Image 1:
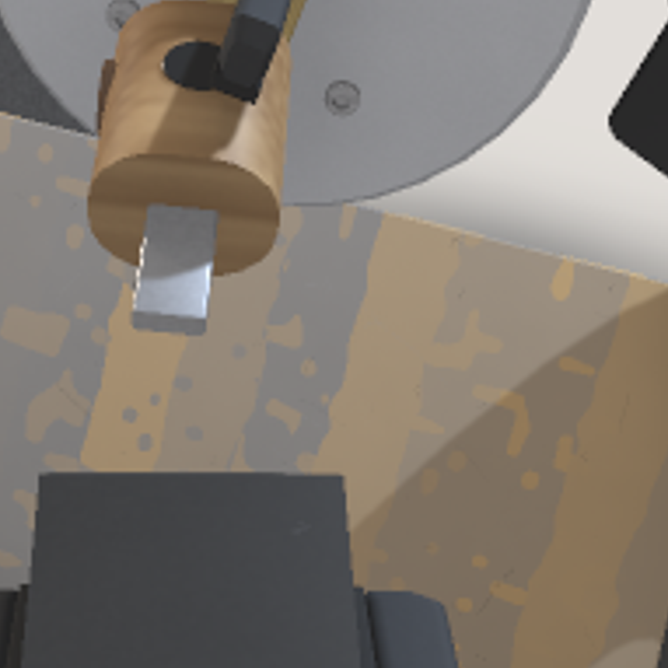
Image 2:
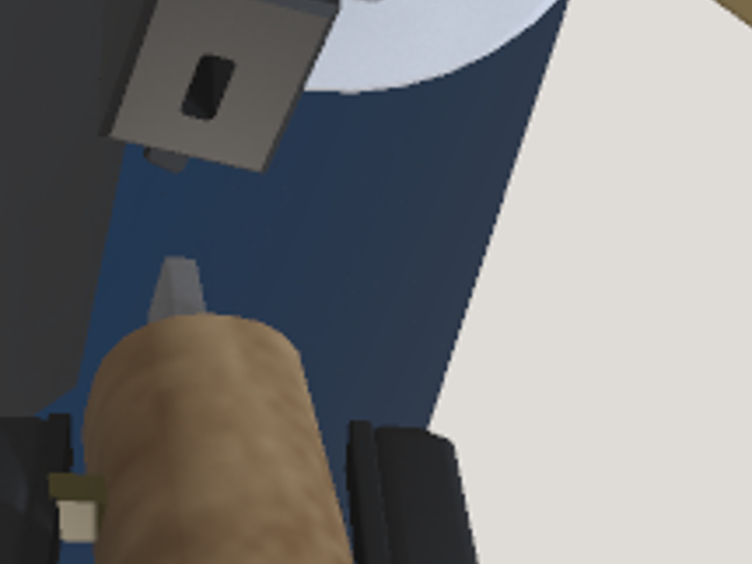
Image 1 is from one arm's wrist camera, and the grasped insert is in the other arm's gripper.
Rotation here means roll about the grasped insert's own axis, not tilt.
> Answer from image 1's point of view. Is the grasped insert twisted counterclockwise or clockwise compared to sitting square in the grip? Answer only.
counterclockwise
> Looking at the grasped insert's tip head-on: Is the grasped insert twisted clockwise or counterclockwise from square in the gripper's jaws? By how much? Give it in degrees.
13° counterclockwise
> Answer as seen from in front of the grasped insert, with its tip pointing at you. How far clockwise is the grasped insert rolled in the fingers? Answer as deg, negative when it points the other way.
-13
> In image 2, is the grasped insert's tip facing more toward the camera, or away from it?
away
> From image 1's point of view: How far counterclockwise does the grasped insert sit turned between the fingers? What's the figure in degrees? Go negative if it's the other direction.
+13
